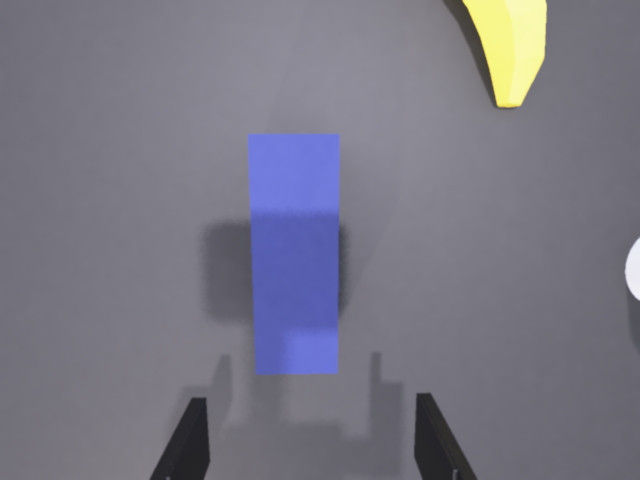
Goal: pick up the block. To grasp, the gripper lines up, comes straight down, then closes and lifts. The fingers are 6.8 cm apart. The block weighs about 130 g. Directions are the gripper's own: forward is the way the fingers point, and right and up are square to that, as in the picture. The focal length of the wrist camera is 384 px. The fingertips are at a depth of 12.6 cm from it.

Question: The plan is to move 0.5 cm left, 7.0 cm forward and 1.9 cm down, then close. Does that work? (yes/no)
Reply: no
